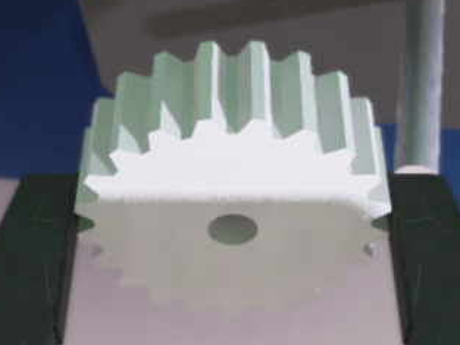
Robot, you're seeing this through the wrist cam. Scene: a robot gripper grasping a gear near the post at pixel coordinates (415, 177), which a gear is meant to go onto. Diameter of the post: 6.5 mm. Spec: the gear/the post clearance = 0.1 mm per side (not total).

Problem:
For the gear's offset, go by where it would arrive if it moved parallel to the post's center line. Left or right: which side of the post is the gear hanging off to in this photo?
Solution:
left
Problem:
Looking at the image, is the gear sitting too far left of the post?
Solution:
Yes
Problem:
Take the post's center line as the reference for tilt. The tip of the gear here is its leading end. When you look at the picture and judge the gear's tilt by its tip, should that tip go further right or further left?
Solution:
The tip should go further right.
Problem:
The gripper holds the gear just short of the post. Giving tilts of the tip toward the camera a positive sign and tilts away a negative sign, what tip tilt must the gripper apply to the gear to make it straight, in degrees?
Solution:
+8°
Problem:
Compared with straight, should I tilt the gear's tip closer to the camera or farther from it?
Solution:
Closer to the camera.
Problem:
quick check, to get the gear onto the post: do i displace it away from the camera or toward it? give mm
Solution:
away from the camera, 9 mm
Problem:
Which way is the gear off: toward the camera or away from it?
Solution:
Toward the camera, 9 mm.
